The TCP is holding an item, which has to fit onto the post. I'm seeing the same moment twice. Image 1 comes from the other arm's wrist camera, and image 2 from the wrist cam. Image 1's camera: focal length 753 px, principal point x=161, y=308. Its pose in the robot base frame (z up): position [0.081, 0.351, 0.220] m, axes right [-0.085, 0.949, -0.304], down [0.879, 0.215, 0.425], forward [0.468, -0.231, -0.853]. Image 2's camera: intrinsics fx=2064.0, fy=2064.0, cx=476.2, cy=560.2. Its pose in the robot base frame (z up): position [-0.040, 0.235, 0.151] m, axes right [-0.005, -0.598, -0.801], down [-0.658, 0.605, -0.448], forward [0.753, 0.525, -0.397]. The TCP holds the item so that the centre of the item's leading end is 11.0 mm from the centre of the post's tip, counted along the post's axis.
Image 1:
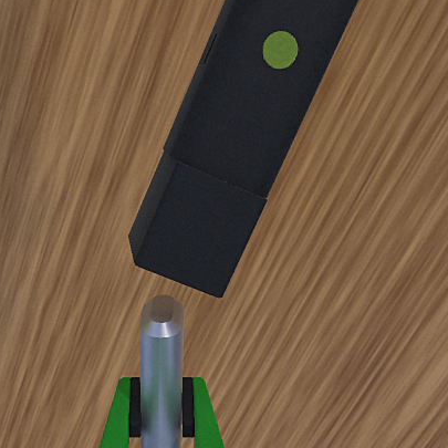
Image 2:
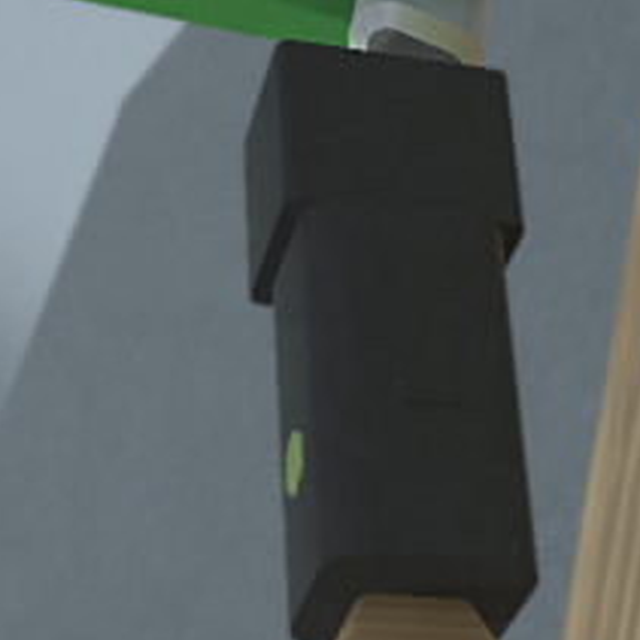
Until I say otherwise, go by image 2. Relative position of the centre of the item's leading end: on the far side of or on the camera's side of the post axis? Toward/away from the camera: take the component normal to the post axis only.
Far side

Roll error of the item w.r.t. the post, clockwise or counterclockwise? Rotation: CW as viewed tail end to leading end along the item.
Counterclockwise

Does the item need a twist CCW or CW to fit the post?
It needs a 6° twist CW.

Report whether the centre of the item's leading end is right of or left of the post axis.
Left

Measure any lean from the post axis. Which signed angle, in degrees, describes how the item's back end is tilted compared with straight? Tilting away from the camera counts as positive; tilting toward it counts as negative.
+25°

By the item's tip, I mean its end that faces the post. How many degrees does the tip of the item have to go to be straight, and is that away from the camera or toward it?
25°, away from the camera

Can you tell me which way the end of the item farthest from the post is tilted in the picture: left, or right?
Right

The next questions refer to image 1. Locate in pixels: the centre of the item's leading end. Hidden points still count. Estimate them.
x=171, y=266

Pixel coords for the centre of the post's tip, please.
x=162, y=308

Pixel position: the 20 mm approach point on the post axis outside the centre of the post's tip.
x=162, y=214

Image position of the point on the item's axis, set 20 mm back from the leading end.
x=217, y=163

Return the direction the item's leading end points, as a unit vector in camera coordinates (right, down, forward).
[-0.39, 0.88, 0.25]

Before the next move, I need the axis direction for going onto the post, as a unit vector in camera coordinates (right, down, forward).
[0.00, 0.85, 0.53]

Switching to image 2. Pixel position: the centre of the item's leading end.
x=373, y=109

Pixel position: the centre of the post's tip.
x=415, y=60

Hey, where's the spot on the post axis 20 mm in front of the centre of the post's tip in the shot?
x=401, y=142

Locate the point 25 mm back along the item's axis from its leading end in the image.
x=390, y=325

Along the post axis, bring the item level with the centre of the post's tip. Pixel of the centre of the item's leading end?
x=381, y=65

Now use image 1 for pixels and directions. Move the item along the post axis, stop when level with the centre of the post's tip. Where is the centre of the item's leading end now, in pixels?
x=171, y=316

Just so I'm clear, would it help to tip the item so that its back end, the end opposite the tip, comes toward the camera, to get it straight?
Yes

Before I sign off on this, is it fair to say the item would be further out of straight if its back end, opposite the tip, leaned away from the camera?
Yes

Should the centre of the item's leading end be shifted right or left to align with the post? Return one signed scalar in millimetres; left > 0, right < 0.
+1.7

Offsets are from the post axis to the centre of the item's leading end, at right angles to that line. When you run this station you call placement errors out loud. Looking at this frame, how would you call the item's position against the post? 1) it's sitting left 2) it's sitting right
2
